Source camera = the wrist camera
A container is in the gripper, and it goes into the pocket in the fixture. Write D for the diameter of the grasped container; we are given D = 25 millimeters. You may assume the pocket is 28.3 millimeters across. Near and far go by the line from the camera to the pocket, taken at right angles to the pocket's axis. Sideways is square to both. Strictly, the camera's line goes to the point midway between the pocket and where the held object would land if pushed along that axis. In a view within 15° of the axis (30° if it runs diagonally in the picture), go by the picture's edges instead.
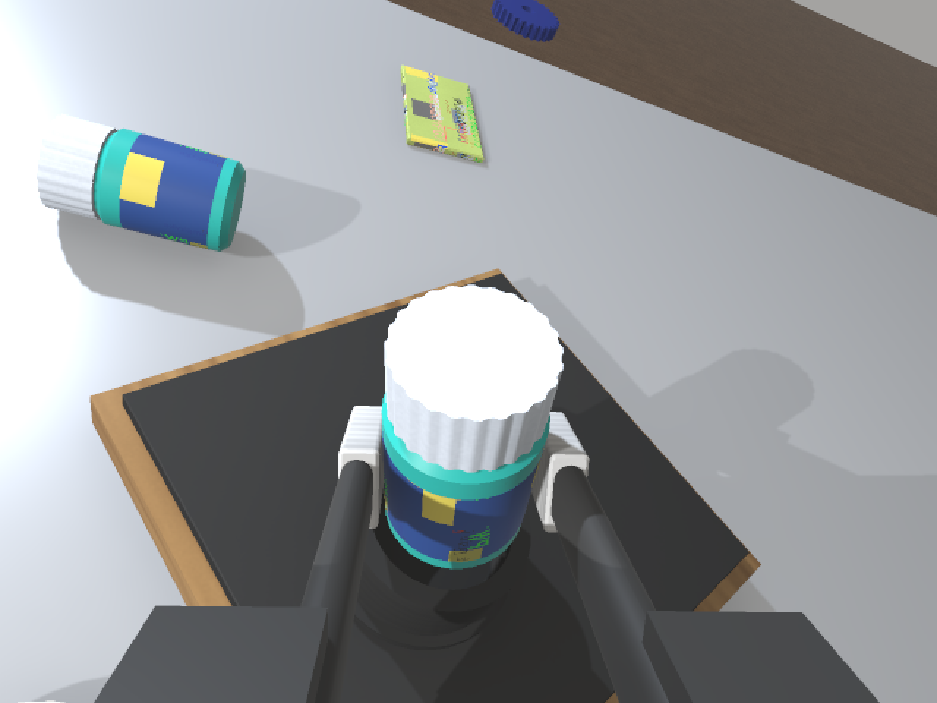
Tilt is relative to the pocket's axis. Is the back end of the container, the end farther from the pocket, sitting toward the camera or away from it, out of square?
Toward the camera
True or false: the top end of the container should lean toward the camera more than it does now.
False
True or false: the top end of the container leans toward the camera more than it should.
True
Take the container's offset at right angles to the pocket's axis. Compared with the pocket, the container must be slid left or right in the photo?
Left
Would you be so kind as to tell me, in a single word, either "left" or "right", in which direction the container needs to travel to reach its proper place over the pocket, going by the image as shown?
left
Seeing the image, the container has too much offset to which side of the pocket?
The right
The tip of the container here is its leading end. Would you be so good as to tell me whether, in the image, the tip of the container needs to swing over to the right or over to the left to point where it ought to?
It needs to swing 13.3° over to the left.
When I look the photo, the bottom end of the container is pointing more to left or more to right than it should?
right
